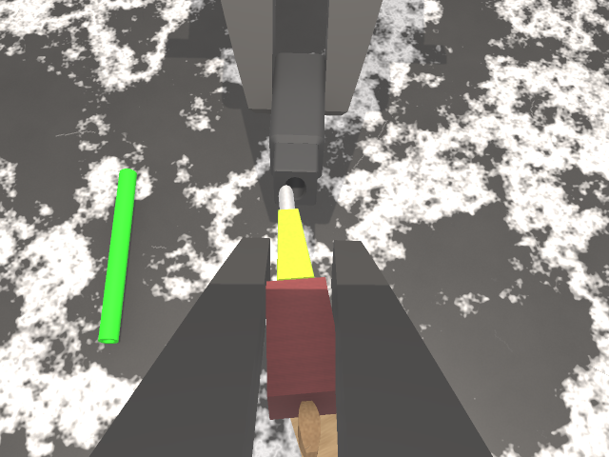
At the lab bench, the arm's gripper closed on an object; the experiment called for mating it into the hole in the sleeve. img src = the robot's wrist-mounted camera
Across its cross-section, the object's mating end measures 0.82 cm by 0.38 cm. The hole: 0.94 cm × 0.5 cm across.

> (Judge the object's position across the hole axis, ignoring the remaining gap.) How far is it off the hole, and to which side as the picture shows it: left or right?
2 mm to the left

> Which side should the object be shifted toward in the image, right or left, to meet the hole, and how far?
Right, 2 mm

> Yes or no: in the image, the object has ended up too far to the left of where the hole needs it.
Yes

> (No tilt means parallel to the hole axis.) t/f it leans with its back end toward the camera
true

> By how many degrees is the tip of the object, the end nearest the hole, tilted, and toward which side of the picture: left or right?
7° to the left

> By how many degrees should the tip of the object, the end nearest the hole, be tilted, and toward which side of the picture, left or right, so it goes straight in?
7° to the right

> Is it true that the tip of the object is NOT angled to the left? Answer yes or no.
no
